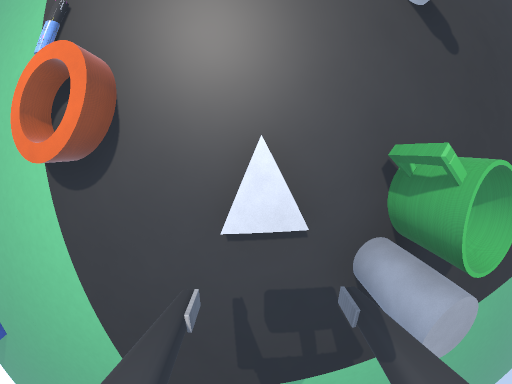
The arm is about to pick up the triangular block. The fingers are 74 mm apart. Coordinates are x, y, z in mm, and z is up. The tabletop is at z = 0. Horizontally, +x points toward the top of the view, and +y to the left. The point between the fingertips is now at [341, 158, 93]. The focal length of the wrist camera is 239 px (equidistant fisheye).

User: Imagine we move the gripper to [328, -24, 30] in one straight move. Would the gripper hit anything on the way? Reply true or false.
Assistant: true

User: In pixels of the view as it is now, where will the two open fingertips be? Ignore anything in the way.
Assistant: [418, 255] and [465, 246]

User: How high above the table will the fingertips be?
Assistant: 30 mm

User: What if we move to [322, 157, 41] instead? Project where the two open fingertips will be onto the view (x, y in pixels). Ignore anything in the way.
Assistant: [216, 280] and [314, 279]

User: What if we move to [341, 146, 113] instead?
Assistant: [217, 322] and [374, 312]

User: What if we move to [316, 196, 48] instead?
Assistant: [165, 288] and [263, 293]

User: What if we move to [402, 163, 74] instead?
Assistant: [189, 176] and [328, 177]
